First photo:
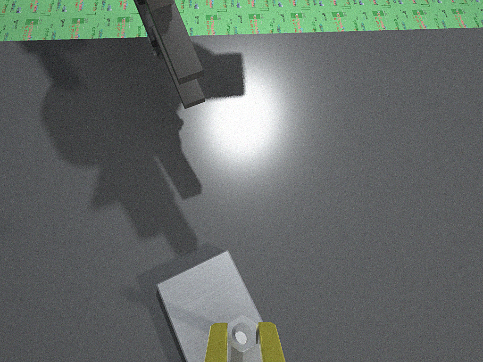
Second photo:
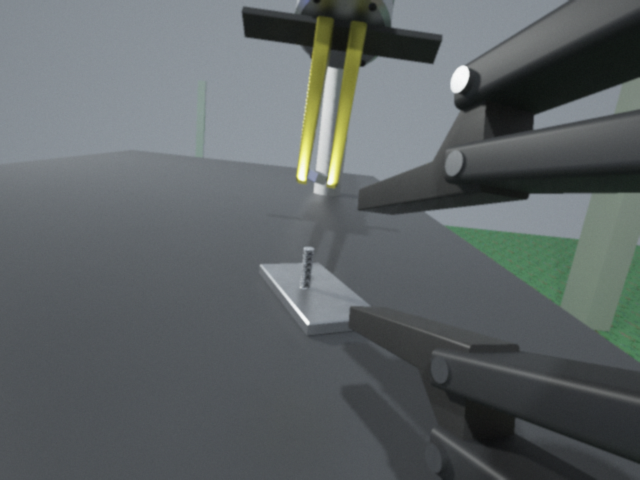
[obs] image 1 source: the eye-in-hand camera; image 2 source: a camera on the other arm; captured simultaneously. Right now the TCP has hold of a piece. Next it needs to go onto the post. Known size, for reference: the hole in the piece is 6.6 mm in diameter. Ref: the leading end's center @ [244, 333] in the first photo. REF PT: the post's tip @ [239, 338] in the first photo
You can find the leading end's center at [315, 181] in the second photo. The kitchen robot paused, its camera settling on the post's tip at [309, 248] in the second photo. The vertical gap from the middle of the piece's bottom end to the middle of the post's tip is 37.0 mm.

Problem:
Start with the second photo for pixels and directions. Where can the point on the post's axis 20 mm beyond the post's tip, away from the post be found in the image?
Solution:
[313, 212]
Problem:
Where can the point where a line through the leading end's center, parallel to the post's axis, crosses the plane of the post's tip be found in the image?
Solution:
[308, 249]
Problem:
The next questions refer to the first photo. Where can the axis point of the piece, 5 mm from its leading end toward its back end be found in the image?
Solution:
[241, 333]
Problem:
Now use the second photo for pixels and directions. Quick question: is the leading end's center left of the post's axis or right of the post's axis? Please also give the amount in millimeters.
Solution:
left, 0.2 mm
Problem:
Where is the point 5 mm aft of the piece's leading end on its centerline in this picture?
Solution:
[319, 172]
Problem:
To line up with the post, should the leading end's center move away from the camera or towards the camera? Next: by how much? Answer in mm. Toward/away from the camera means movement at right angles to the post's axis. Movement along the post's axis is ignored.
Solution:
away, 1.7 mm
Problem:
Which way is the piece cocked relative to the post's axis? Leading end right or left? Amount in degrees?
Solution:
left, 15°
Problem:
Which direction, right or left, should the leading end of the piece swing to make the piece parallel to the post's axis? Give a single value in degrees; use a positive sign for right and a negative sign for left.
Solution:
15
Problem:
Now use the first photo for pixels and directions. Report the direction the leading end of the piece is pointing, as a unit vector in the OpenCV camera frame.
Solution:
[0.22, 0.40, 0.89]
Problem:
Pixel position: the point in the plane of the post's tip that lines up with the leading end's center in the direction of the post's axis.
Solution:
[240, 334]
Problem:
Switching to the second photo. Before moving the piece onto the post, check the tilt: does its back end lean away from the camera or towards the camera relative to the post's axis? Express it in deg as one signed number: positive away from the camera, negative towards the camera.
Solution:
-1
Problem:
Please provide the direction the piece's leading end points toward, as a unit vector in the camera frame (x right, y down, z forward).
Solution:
[-0.37, 0.89, 0.25]
